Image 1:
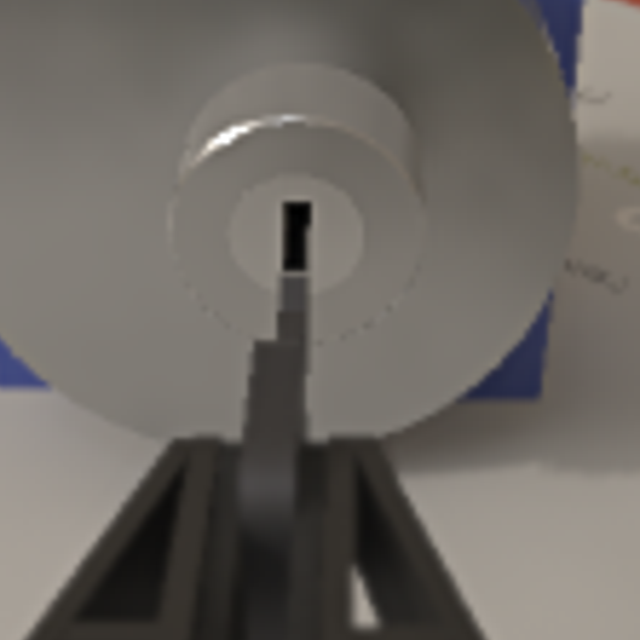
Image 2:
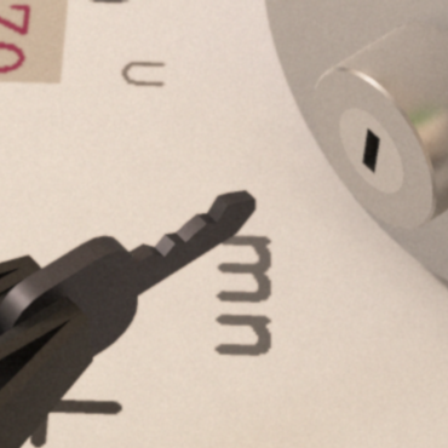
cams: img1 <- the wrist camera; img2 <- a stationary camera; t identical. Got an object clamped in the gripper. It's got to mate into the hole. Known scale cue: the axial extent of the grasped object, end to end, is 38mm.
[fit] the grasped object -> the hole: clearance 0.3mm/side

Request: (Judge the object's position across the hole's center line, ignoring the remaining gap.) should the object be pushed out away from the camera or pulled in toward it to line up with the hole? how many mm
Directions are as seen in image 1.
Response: pushed out away from the camera, 7.6 mm
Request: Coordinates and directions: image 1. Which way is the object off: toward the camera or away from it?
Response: Toward the camera, 7.6 mm.
